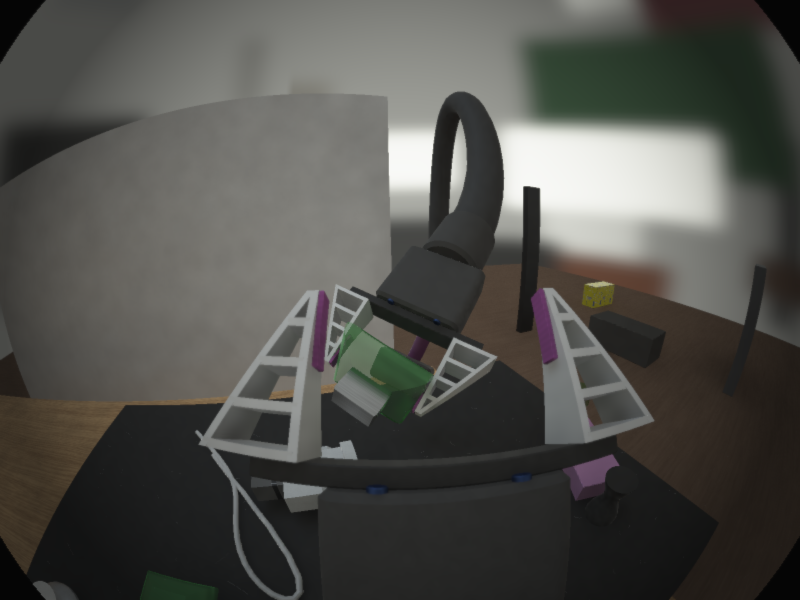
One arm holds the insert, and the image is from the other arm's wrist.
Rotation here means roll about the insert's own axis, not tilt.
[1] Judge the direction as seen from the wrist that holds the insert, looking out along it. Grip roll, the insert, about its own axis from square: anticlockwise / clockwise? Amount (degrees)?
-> 11° anticlockwise

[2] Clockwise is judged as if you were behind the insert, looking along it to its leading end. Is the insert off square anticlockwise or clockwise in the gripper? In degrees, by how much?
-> 11° anticlockwise
